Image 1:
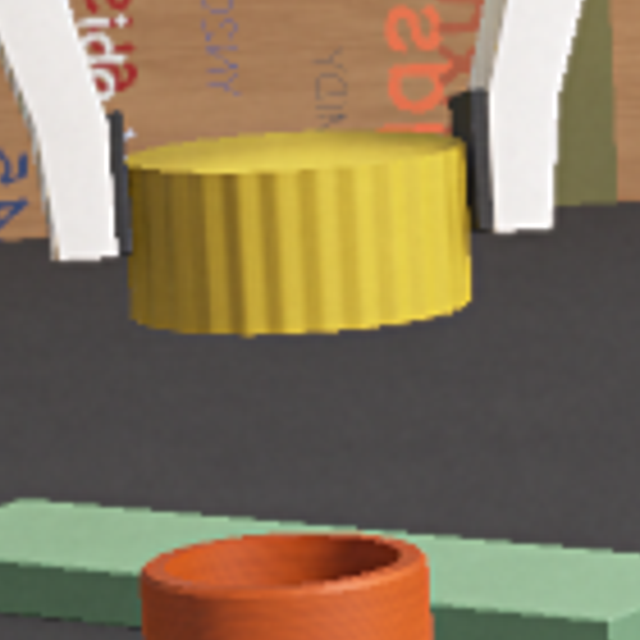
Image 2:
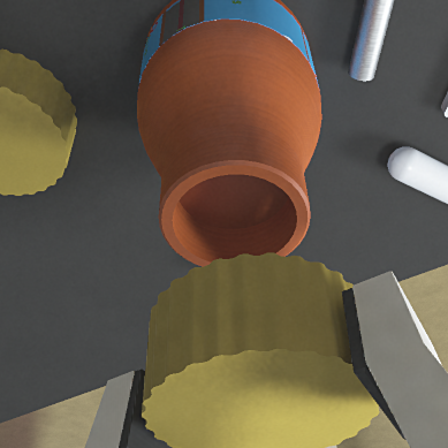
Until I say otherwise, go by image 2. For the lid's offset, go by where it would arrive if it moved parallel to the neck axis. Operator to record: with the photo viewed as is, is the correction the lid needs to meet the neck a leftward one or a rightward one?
Leftward
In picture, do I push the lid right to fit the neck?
No
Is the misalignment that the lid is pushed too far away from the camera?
No
